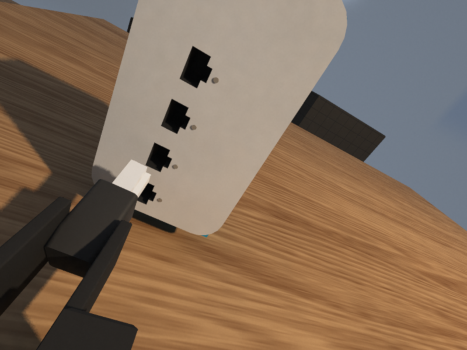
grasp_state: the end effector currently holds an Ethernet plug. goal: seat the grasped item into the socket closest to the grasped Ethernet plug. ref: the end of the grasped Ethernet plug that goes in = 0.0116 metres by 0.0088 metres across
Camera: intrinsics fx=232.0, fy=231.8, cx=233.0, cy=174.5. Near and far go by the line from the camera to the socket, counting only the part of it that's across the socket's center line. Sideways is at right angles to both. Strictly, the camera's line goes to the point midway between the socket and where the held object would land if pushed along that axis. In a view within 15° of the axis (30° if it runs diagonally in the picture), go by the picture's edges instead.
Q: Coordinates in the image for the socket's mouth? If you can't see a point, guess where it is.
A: [157, 157]
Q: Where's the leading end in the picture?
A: [137, 171]
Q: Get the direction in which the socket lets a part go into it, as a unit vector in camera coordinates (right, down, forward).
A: [0.04, -0.46, 0.89]
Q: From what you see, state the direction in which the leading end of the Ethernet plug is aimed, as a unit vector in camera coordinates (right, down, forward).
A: [0.18, -0.67, 0.72]
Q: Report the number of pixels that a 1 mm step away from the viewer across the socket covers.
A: 2.0
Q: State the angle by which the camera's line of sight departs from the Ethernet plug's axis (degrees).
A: 52.7
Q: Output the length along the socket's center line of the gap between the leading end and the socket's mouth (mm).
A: 8.4
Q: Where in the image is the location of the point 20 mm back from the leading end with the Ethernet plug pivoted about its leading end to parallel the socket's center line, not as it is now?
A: [113, 198]
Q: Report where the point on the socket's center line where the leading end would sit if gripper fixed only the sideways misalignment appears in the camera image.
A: [150, 166]
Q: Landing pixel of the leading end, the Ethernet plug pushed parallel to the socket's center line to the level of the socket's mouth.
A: [145, 163]
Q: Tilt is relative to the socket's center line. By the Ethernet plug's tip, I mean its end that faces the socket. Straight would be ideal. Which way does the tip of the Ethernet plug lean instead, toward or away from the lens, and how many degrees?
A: Toward the lens, 17.0°
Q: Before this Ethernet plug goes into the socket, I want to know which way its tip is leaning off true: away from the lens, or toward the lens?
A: Toward the lens
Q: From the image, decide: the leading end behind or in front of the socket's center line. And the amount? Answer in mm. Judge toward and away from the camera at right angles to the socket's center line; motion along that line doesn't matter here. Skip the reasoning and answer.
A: 6.1 mm behind
